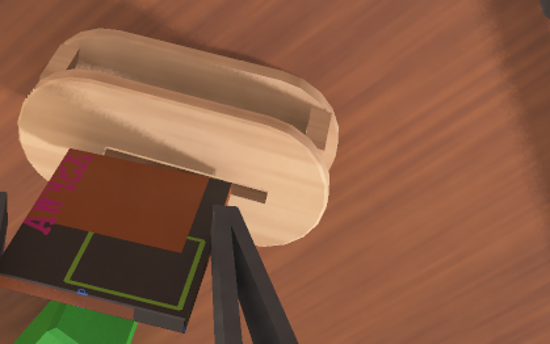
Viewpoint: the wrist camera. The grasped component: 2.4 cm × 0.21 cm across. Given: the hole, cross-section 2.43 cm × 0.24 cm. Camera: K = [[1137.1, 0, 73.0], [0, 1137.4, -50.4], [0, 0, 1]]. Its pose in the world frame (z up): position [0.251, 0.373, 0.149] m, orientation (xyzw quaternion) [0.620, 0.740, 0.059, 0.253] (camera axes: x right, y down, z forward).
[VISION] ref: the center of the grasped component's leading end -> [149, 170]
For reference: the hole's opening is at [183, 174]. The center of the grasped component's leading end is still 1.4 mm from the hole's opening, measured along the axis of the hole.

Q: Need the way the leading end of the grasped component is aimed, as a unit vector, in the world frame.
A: [0.10, 0.01, -1.00]

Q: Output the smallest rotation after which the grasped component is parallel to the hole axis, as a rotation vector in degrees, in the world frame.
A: [0, 6, 0]

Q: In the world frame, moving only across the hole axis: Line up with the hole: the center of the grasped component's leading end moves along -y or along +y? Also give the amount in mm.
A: +y, 4.8 mm

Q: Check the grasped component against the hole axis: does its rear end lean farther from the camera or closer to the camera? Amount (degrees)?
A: Closer, 5°

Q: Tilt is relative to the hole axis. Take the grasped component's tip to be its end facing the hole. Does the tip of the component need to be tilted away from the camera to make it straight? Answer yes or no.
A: no

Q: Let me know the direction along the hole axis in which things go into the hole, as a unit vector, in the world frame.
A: [0.00, 0.00, -1.00]

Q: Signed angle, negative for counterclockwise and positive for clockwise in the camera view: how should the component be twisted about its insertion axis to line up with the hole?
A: 4°

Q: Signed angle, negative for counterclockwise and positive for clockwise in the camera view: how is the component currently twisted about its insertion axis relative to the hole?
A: -4°

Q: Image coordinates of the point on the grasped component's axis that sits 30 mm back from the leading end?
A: [90, 292]

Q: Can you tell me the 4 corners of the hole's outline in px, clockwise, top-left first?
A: [103, 145], [268, 190], [265, 204], [101, 158]

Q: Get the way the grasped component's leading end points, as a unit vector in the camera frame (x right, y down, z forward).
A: [0.29, -0.31, 0.90]

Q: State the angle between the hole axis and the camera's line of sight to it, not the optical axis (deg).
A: 37°

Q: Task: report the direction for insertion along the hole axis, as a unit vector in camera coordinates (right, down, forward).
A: [0.30, -0.40, 0.87]

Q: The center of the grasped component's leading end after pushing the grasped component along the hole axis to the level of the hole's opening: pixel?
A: [151, 165]

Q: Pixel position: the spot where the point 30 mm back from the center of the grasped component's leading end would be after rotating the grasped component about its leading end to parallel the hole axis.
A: [89, 311]
